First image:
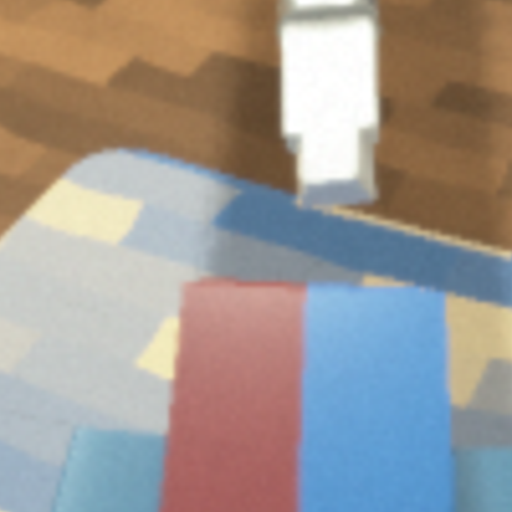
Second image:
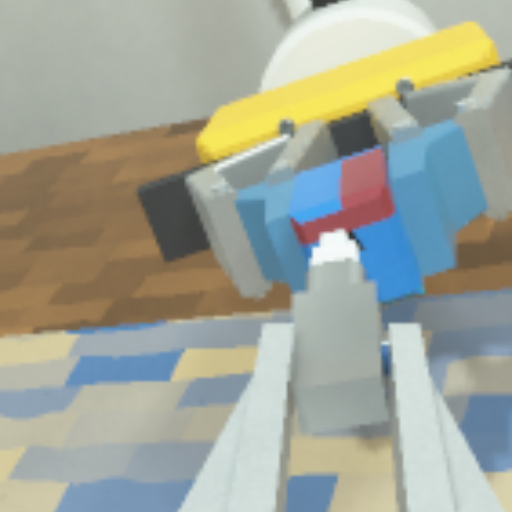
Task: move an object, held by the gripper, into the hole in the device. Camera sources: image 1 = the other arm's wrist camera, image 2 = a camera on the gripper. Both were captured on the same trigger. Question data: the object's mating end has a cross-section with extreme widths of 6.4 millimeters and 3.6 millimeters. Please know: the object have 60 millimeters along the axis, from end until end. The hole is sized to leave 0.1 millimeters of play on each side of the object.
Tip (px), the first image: (333, 192)
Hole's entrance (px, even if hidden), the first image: (332, 333)
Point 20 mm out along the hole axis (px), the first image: (336, 146)
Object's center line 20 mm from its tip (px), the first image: (328, 21)
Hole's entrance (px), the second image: (343, 244)
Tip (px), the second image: (334, 241)
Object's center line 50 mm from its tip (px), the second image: (339, 366)
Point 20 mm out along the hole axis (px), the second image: (341, 286)
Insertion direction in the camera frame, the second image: [0.02, -0.20, 0.98]
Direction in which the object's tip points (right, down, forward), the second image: [-0.02, -0.17, 0.98]
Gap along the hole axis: 1.07 cm
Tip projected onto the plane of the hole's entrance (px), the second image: (335, 221)
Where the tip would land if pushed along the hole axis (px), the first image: (331, 298)
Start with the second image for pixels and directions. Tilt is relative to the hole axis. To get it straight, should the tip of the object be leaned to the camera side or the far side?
Lean it 1.8° to the camera side.
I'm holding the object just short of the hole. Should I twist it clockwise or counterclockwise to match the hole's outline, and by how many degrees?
Counterclockwise, 10.3 degrees.
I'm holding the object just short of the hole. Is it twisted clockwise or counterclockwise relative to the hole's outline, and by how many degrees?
Clockwise, 10.3 degrees.
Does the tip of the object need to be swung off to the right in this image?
Yes.
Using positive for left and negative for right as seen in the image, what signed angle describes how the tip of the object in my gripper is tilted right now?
2.0°
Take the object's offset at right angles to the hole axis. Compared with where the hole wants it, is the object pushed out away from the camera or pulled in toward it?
Pulled in
